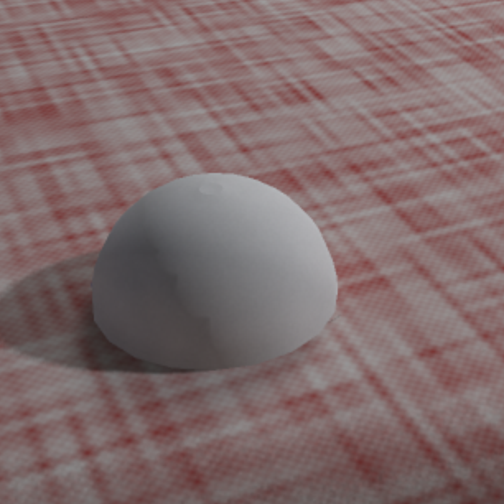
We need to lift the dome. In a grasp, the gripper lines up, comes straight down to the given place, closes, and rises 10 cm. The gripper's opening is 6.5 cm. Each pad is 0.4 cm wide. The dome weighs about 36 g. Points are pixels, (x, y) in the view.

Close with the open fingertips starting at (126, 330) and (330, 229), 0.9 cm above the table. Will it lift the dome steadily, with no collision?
Yes
